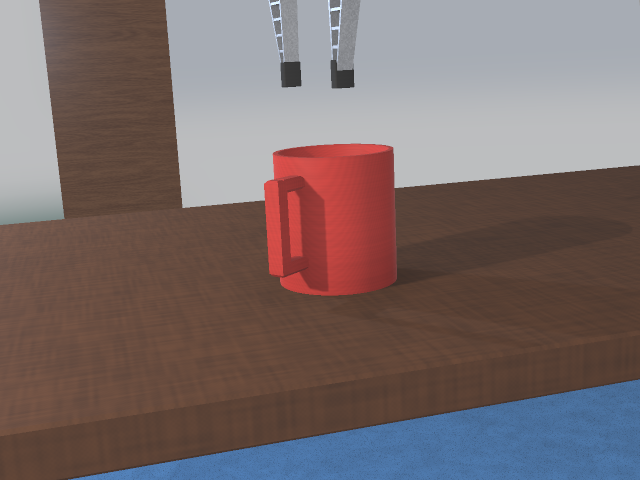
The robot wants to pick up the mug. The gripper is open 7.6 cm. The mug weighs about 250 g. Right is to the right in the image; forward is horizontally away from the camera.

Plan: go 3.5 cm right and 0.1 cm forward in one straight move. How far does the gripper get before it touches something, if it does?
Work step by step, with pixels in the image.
Path of the gripper's tip: (315, 87) to (367, 84)
Height above the table: 14.0 cm to 14.0 cm
Nothing is in the way.
Answer: All the way
